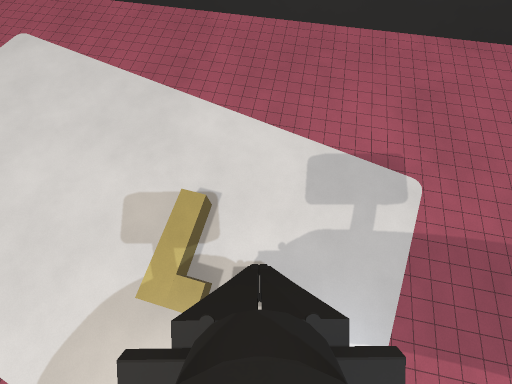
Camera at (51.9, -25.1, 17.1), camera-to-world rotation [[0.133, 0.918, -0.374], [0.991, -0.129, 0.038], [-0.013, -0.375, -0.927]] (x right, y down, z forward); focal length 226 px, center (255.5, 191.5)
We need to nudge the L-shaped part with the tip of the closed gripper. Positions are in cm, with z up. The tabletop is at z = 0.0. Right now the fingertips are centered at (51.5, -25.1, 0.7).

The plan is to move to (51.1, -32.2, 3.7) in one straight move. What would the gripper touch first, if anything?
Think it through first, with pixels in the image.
Path of the gripper's tip: (259, 276) to (130, 284)
Height above the table: 0.7 cm to 3.7 cm
After 2.7 cm, a finger hits the L-shaped part at (205, 283).
Answer: The L-shaped part

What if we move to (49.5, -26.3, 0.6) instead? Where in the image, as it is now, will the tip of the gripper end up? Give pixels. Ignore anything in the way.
(239, 249)

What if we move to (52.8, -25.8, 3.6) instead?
(248, 303)

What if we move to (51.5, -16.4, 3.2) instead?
(403, 254)

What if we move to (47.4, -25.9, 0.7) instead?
(240, 220)
